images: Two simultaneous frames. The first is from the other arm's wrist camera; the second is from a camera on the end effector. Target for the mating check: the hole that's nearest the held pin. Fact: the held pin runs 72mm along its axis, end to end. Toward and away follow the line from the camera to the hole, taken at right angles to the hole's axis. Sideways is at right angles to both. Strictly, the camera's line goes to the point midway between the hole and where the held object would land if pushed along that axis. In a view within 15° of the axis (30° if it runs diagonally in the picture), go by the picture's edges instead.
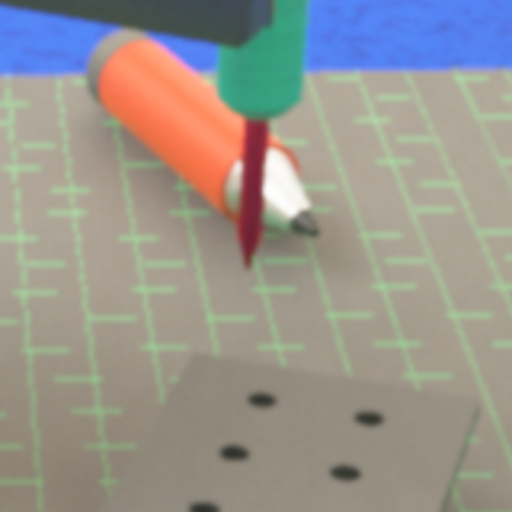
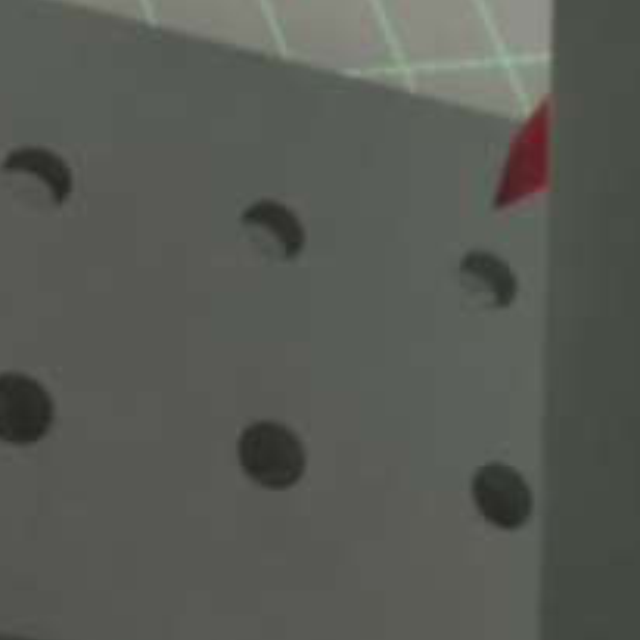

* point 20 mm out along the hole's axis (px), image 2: (415,295)
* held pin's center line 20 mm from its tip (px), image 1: (256,134)

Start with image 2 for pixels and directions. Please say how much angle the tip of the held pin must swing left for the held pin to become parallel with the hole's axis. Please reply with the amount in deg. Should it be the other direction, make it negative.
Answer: 1
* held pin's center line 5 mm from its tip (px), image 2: (537,157)
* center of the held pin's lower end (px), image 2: (497,205)
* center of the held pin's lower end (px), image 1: (247,270)
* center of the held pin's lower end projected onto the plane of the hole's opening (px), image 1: (234,453)
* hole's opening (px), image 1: (234,453)
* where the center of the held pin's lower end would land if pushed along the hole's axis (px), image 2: (271,454)

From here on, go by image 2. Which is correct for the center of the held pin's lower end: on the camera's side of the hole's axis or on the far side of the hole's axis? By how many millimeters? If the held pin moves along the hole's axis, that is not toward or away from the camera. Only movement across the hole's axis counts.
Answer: 0.0 mm
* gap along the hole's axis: 30.1 mm
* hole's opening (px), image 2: (271,454)
